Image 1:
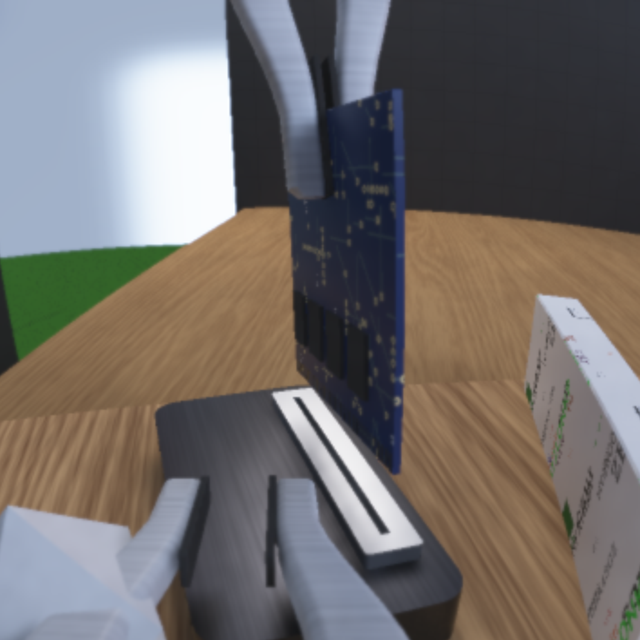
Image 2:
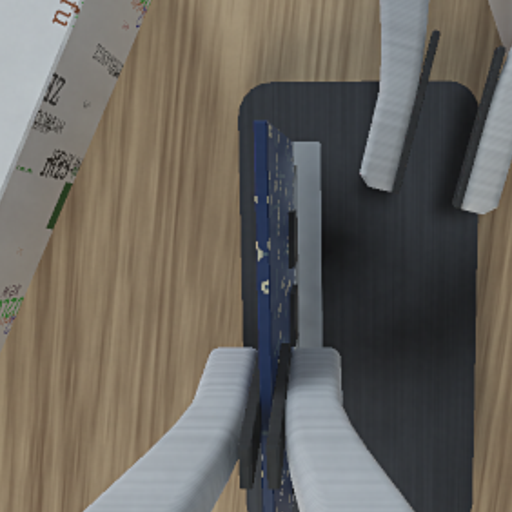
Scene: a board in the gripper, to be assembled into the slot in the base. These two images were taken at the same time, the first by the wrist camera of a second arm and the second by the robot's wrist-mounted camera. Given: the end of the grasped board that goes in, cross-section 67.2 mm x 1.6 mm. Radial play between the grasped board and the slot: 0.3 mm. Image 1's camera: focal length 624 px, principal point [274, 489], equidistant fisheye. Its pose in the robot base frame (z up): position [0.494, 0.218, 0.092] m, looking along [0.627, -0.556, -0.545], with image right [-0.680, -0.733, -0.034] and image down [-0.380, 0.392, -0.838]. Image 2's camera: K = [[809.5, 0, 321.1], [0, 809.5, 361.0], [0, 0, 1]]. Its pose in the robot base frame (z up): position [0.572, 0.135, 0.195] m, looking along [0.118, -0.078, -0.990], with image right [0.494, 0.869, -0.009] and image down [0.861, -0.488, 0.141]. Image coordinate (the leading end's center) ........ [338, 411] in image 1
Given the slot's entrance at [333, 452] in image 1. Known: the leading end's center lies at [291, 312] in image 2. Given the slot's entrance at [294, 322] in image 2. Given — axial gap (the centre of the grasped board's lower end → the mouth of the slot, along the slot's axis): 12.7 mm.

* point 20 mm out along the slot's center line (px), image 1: [334, 376]
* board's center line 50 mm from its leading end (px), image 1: [332, 187]
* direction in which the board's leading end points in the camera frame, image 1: [0.05, 0.88, 0.47]
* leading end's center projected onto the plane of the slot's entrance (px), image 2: [294, 307]
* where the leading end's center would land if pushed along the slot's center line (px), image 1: [337, 459]

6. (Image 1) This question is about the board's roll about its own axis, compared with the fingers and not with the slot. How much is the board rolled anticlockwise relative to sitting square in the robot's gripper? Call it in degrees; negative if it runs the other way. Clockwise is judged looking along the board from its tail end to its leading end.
0.0

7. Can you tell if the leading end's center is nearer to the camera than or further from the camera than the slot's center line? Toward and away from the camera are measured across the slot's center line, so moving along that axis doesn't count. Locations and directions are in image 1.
nearer

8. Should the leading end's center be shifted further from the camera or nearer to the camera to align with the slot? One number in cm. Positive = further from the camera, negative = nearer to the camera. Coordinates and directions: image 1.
0.32

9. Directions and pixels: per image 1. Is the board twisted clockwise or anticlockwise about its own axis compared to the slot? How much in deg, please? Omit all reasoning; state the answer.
clockwise, 0.2 deg

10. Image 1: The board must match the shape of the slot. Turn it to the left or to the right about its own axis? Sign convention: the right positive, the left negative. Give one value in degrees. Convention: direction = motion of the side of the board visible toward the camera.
0.2

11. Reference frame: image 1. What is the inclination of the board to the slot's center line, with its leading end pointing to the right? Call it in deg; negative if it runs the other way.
1.4

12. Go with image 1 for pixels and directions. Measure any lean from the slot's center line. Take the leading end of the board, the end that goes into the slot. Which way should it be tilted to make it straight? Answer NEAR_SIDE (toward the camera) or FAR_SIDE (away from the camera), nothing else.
FAR_SIDE

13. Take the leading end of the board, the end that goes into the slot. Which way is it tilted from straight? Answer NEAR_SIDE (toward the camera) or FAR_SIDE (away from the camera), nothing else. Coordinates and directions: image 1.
NEAR_SIDE

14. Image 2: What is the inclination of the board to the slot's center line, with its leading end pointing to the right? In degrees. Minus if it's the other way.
0.1
